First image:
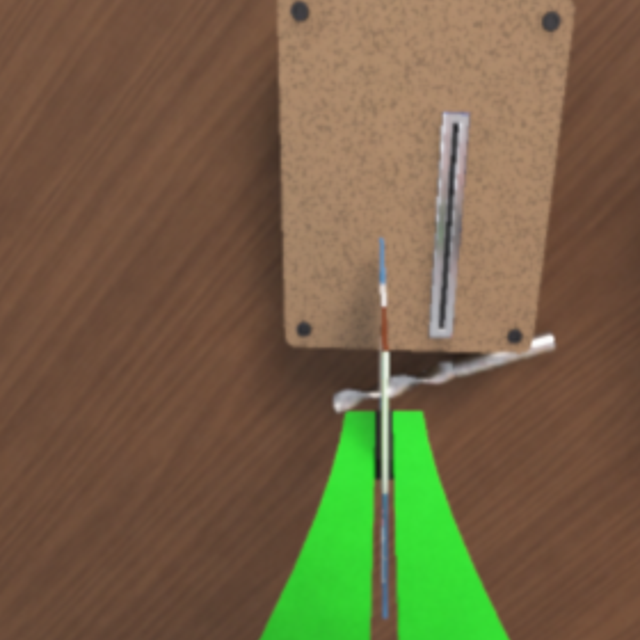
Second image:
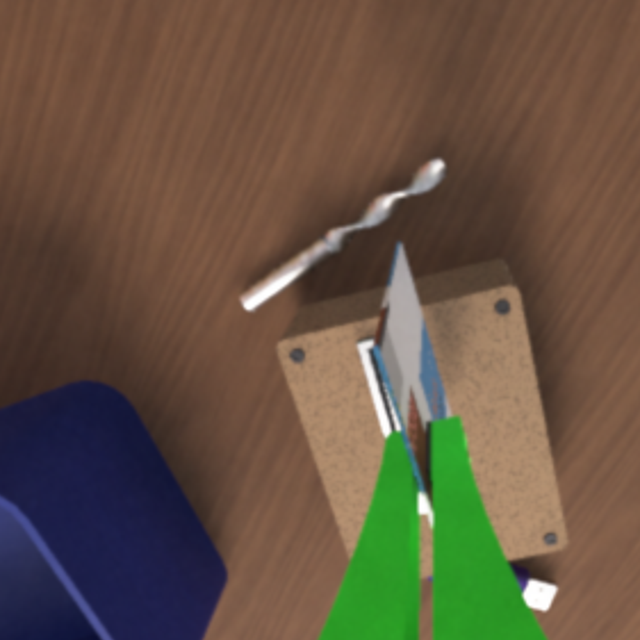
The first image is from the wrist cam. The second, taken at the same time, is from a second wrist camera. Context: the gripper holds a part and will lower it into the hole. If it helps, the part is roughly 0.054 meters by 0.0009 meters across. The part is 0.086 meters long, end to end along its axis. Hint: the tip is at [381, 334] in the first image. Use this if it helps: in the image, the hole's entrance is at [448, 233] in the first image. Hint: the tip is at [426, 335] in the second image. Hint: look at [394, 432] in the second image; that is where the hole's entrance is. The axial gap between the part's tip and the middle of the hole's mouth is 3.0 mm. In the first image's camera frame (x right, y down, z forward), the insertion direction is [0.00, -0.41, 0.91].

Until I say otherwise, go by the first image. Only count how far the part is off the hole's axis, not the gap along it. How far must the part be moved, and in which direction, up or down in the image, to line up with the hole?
27.6 mm up

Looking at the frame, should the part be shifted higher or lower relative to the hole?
Higher

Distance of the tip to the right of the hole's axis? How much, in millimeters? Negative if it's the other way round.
-18.0

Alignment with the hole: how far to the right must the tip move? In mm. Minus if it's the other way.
18.0

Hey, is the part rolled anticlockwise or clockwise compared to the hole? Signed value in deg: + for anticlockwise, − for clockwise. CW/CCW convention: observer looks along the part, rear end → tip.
2
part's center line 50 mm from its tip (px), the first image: [383, 408]
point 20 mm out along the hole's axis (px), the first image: [455, 248]
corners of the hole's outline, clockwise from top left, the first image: [452, 126], [459, 127], [444, 327], [439, 327]
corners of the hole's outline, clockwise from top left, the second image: [367, 351], [373, 350], [418, 505], [413, 506]
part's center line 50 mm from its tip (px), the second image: [424, 406]
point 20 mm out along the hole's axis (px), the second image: [391, 463]
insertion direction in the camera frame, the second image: [0.00, -0.41, 0.91]
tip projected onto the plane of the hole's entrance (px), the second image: [426, 332]
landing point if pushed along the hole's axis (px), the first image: [381, 331]

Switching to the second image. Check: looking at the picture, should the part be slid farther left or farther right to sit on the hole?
Farther left
